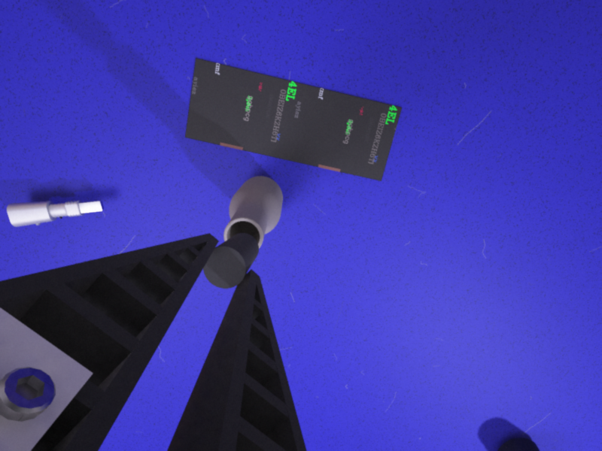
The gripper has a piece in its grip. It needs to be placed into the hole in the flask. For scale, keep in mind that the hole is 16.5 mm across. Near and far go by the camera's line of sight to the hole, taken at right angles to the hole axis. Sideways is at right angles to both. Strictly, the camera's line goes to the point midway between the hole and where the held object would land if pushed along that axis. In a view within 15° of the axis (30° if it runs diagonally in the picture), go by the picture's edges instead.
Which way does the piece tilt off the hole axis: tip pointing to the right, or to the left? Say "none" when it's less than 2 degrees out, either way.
Right

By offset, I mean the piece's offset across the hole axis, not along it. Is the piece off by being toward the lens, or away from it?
Away from the lens, 1.0 mm.

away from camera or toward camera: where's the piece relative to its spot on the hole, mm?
away from camera, 1.0 mm

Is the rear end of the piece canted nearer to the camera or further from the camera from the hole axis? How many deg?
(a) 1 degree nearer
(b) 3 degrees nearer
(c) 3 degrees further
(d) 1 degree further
b

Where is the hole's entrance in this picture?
x=243, y=236

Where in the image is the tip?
x=243, y=248

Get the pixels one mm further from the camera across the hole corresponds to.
1.9

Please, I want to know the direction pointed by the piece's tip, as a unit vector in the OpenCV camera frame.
[0.07, -0.17, 0.98]

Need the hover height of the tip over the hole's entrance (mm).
12.7 mm

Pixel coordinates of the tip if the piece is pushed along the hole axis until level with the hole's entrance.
x=246, y=240

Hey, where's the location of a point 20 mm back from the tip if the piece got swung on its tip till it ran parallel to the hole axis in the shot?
x=236, y=264
